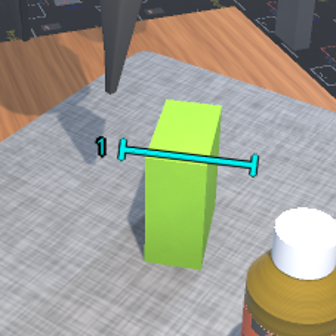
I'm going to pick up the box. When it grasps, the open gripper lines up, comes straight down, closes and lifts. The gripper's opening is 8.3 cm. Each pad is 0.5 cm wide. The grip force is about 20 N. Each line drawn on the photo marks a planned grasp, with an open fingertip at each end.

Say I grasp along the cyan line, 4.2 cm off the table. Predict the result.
It's held firmly, and lifts cleanly.
